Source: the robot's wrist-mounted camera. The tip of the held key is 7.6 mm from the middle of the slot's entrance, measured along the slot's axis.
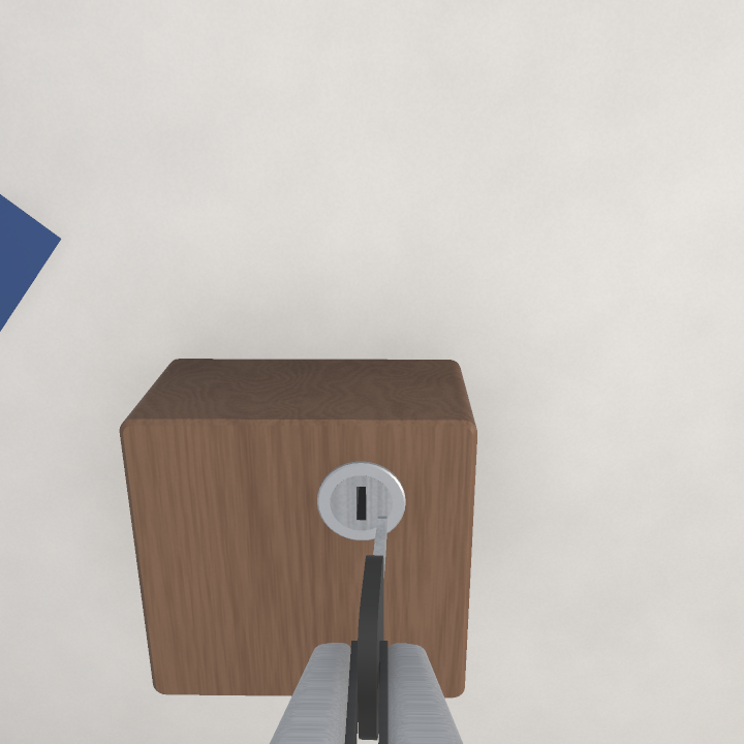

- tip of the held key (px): (382, 521)
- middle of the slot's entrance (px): (361, 503)
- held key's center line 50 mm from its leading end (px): (368, 686)
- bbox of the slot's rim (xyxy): [356, 486, 366, 520]
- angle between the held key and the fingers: 2.4°
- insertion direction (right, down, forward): [0.02, -0.35, 0.94]
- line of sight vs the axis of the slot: 30.4°
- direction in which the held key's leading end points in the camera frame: [0.06, -0.36, 0.93]
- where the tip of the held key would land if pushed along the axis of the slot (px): (382, 504)
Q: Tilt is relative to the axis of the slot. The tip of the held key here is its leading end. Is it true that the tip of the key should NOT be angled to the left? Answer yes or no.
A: no
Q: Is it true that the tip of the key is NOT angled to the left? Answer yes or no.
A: yes
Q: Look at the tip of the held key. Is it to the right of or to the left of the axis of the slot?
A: right
